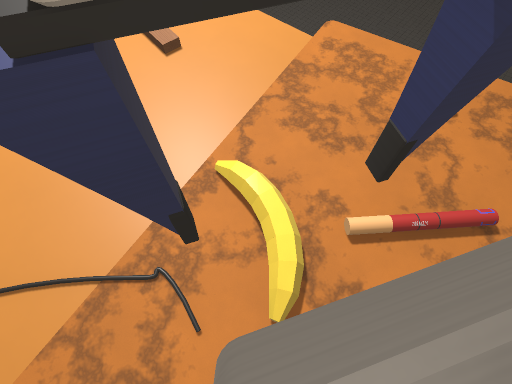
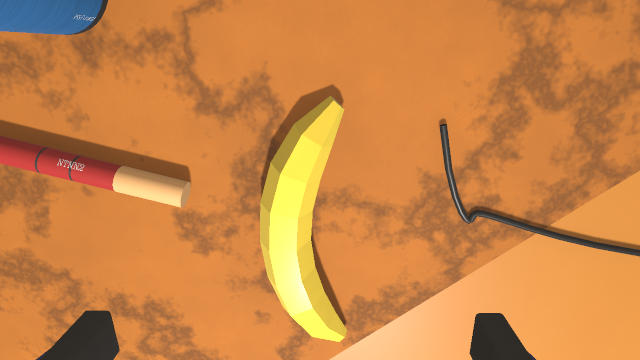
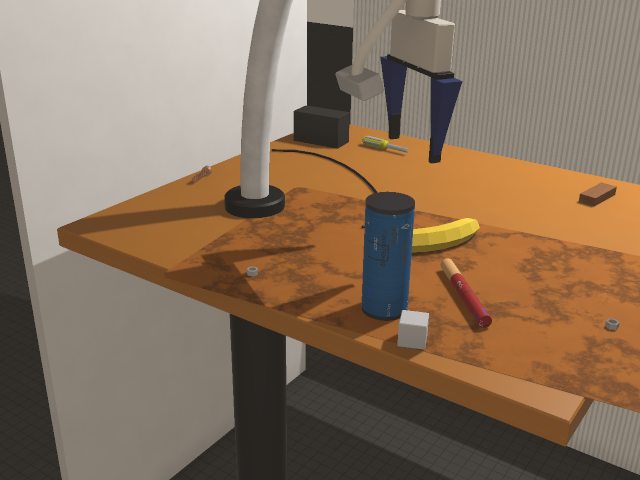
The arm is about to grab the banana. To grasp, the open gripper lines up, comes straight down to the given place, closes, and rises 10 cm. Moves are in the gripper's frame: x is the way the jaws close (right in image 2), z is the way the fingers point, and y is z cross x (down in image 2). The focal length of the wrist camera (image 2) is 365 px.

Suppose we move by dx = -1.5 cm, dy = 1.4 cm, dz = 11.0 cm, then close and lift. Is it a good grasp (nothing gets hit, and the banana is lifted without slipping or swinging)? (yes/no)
no

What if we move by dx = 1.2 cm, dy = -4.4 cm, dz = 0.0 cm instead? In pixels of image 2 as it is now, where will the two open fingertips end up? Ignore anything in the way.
[128, 173] and [550, 172]
